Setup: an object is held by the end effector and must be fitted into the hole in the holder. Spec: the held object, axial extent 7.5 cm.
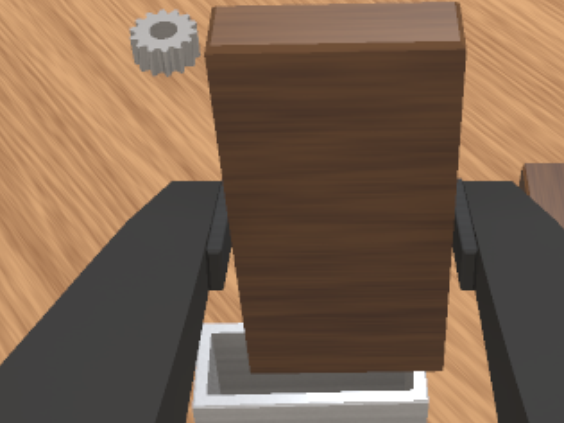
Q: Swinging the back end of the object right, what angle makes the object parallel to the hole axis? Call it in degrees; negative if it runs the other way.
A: 1.2

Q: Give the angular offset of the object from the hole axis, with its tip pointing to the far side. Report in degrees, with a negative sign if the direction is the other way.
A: -2.1

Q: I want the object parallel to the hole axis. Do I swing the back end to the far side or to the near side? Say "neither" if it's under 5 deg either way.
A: neither

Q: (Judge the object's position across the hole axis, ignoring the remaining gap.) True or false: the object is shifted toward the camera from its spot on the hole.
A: False

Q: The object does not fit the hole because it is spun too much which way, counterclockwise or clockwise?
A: clockwise

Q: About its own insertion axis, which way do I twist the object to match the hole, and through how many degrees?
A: Counterclockwise, through 1.6 degrees.

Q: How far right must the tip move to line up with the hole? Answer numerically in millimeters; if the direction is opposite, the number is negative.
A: -6.7

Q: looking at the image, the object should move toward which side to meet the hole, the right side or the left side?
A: the left side
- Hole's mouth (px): (310, 360)
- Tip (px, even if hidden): (346, 350)
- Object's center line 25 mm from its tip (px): (343, 263)
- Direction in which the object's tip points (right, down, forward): [0.02, 0.75, 0.66]

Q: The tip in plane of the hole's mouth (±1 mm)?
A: Yes
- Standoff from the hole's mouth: 0.7 mm
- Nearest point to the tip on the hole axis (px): (310, 358)
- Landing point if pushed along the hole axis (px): (346, 352)
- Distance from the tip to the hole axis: 6.9 mm
